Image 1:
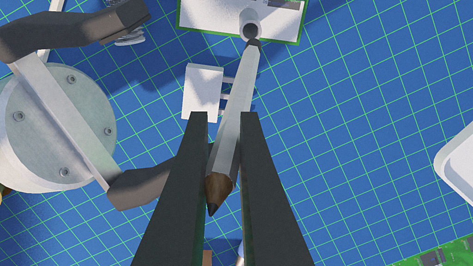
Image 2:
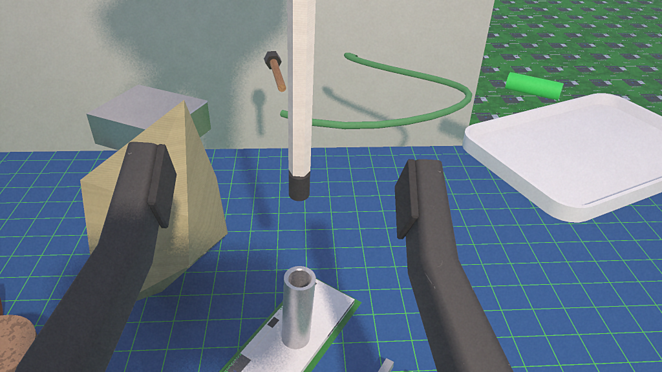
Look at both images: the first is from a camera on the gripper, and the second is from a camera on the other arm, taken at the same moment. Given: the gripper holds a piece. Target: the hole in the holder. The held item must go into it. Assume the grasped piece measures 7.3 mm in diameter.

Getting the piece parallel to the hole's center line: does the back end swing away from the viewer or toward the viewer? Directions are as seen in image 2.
away

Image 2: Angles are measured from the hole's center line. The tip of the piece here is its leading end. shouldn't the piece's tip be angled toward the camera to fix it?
yes

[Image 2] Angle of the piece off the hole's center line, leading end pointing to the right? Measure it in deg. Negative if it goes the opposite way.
2.0

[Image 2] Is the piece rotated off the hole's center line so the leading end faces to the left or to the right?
right

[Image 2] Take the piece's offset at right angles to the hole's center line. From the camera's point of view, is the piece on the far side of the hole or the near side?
The far side

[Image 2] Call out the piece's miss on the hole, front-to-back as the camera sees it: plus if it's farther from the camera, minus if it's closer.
+1.2 mm

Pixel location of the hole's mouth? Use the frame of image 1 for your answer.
(250, 31)

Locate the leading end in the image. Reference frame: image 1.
(253, 45)

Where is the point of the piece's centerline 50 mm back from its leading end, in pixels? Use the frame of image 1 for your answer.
(244, 82)

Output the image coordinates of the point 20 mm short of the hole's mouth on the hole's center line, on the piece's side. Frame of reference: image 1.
(251, 39)

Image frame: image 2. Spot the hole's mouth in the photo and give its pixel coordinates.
(299, 277)

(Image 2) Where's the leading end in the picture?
(299, 195)

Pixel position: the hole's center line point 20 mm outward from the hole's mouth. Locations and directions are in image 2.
(302, 242)

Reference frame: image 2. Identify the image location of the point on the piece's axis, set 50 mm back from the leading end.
(300, 72)

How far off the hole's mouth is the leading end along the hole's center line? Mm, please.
41.9 mm

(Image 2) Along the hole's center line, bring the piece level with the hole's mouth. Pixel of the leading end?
(294, 275)

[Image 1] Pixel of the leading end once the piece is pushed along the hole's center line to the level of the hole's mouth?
(250, 26)
